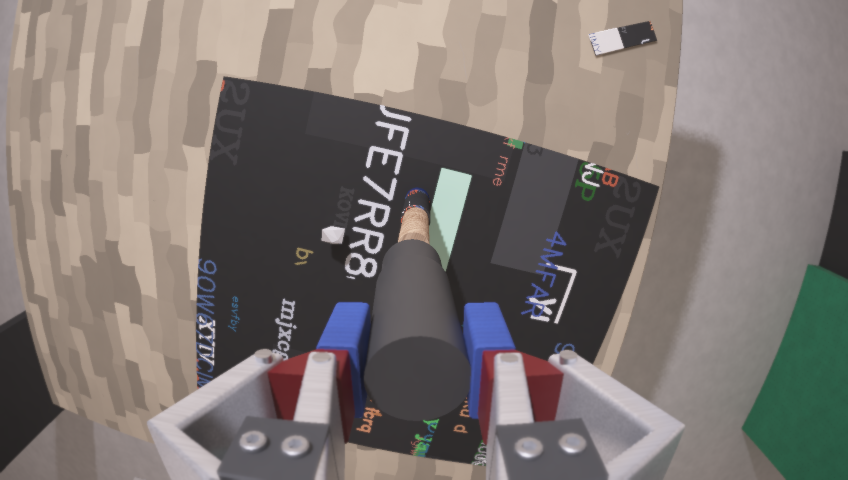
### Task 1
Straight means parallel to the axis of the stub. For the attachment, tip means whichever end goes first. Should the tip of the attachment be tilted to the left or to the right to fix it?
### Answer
The tip should be tilted to the right.
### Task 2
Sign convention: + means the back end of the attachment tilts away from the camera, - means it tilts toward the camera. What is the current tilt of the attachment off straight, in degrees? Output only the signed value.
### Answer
+2.6
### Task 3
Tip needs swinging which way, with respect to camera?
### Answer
Away from the camera.
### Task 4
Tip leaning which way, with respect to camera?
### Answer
Toward the camera.
